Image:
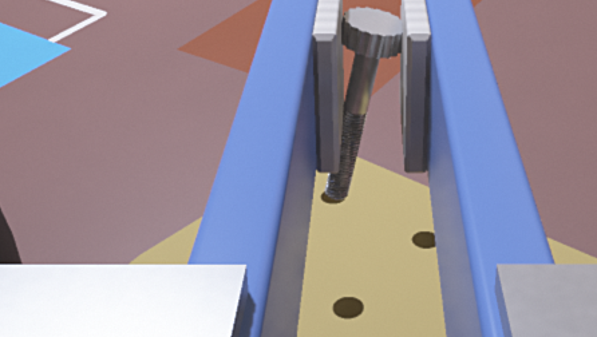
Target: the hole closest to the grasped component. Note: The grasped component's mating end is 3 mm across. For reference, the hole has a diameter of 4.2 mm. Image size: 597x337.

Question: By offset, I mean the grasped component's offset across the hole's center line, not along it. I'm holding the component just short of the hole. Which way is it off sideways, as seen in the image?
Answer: Left.
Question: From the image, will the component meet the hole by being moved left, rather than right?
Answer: No
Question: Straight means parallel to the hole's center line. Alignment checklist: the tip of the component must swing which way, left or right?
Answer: right
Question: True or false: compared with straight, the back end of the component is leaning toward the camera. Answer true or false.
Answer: true
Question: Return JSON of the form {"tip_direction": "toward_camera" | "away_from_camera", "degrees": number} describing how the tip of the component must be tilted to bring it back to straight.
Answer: {"tip_direction": "toward_camera", "degrees": 2}
